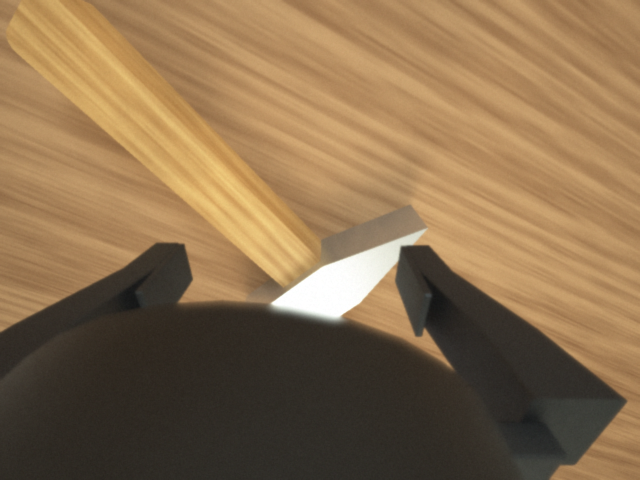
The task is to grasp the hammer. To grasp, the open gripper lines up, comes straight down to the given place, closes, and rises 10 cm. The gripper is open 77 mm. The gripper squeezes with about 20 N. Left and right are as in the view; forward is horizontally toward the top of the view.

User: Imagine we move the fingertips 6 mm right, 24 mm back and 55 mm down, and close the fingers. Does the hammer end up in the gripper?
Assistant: No

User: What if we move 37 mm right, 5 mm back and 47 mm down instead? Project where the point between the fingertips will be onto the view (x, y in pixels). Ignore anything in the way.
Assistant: (371, 222)

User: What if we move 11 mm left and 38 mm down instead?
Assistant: (277, 220)

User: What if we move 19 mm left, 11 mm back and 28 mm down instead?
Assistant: (260, 249)
